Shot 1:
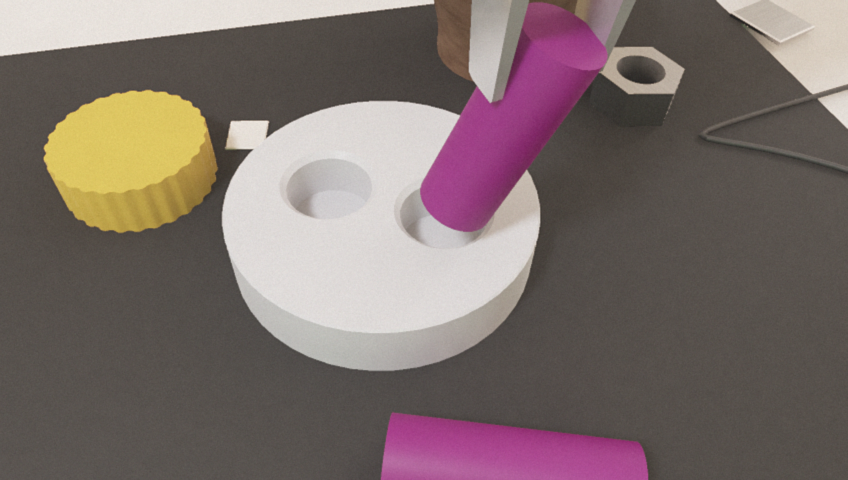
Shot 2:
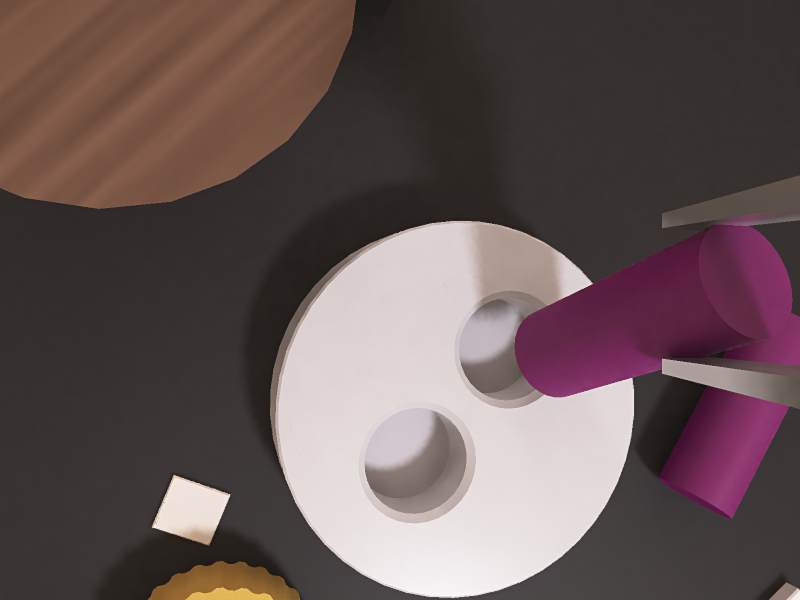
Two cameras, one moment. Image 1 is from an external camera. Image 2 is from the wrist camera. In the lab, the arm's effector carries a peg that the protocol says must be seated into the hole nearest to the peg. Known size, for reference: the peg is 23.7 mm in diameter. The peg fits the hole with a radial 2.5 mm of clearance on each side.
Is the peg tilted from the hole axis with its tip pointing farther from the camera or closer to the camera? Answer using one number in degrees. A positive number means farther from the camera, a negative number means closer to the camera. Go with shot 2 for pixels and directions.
-8
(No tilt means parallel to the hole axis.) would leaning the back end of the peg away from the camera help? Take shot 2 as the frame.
no
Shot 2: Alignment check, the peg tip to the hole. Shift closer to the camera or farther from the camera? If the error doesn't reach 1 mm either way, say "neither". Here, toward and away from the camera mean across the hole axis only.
closer
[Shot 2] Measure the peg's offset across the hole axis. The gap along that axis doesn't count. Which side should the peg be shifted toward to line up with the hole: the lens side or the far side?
the lens side
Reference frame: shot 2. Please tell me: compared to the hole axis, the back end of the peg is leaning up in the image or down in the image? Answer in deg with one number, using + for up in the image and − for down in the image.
19
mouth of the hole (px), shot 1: [444, 210]
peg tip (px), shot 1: [456, 200]
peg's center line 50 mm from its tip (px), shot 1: [536, 77]
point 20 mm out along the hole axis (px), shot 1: [447, 165]
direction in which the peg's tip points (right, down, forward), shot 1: [-0.37, 0.57, 0.73]
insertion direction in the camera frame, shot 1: [-0.03, 0.65, 0.76]
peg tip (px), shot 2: [552, 353]
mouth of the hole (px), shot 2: [510, 349]
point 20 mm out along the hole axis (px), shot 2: [541, 355]
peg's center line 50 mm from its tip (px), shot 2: [693, 299]
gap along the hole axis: 12 mm
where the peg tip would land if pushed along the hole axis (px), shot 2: [534, 349]
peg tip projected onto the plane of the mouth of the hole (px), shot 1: [453, 225]
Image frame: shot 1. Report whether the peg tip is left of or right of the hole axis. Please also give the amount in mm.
right, 3 mm
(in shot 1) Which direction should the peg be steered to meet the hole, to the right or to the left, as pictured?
It should be steered to the left.
